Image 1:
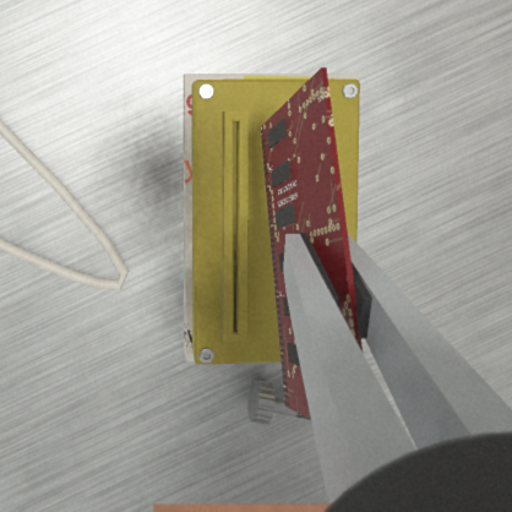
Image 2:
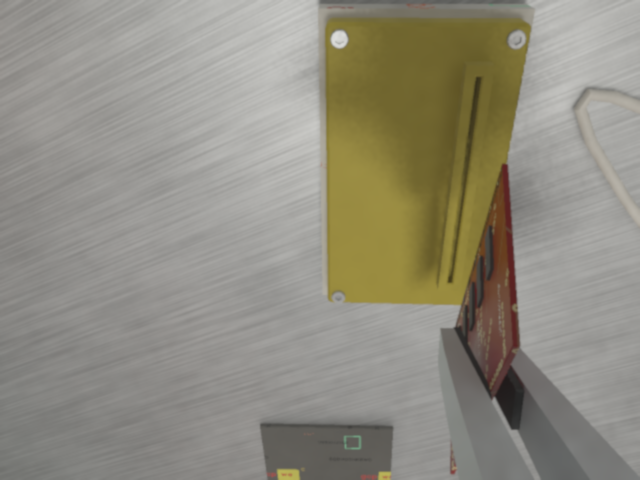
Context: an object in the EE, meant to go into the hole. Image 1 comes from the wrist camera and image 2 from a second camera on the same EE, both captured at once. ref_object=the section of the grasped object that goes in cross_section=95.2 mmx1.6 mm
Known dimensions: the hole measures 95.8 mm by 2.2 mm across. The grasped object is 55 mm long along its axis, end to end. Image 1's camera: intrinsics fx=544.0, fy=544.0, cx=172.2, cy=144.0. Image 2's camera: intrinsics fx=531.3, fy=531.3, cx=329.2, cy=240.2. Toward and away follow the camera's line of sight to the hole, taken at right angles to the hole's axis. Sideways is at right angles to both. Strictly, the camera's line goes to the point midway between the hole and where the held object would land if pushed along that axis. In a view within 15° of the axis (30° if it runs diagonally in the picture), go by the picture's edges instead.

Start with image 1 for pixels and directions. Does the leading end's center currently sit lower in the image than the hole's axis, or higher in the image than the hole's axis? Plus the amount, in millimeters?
1.7 mm higher
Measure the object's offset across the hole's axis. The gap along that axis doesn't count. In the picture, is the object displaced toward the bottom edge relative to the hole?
No
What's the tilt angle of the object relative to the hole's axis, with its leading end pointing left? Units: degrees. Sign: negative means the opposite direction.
+7
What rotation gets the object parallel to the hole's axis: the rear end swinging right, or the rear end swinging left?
left
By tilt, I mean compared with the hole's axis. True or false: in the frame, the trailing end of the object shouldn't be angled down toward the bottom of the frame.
False
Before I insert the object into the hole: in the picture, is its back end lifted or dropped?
Lifted
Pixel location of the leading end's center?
(273, 257)
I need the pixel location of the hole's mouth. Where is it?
(236, 228)
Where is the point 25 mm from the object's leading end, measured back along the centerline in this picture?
(301, 250)
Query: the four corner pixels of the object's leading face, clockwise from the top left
(260, 133), (264, 133), (288, 397), (284, 398)
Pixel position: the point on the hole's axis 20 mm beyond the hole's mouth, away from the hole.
(243, 239)
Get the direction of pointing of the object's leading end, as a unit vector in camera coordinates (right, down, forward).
[-0.16, 0.27, 0.95]
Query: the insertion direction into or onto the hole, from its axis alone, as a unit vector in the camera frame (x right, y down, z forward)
[-0.05, -0.07, 1.00]
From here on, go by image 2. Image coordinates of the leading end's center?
(474, 266)
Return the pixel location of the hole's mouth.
(462, 191)
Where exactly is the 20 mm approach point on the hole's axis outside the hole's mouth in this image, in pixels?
(471, 214)
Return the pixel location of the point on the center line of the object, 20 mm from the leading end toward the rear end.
(475, 317)
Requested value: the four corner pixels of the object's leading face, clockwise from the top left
(500, 169), (506, 170), (457, 331), (453, 331)
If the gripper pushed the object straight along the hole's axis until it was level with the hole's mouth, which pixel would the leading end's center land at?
(451, 195)
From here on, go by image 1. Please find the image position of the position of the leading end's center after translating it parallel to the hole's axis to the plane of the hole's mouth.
(246, 224)
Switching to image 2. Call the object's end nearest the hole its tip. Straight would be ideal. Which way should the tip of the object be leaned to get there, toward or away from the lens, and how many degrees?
Away from the lens, 16°
